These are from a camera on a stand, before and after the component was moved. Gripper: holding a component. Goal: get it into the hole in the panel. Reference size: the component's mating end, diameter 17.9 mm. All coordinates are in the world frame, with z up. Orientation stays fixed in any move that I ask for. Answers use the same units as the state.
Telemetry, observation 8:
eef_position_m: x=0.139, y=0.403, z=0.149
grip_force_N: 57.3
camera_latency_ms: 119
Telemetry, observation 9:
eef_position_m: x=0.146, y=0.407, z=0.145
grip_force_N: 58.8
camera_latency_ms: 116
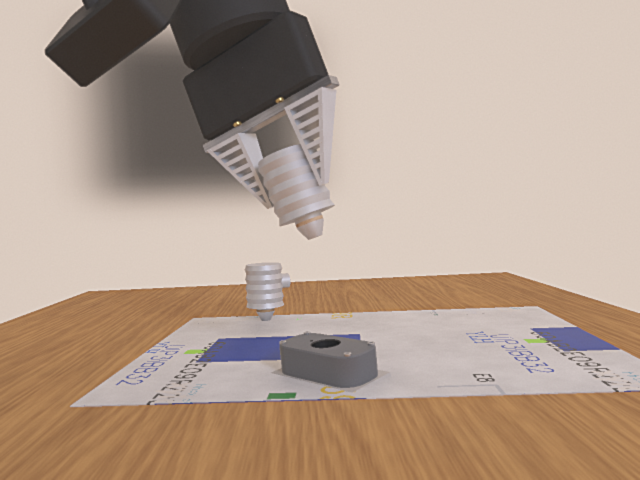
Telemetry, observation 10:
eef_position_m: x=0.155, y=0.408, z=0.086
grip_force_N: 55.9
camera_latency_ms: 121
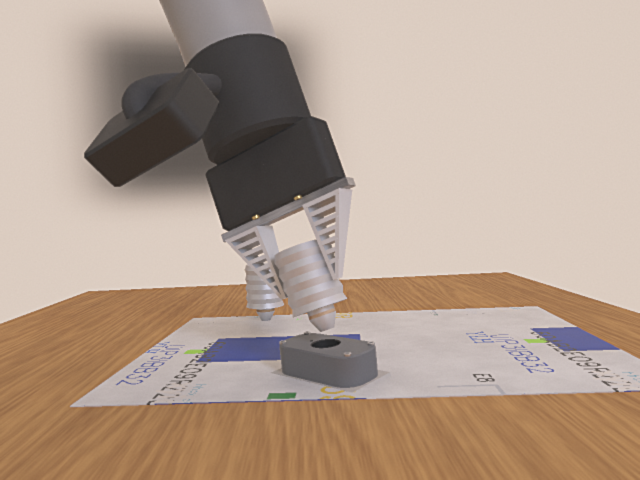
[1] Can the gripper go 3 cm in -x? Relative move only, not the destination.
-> x=-0.030, y=0.000, z=0.000
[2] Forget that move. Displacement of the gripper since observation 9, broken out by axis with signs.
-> x=0.009, y=0.001, z=-0.059
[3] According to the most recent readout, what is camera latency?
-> 121 ms
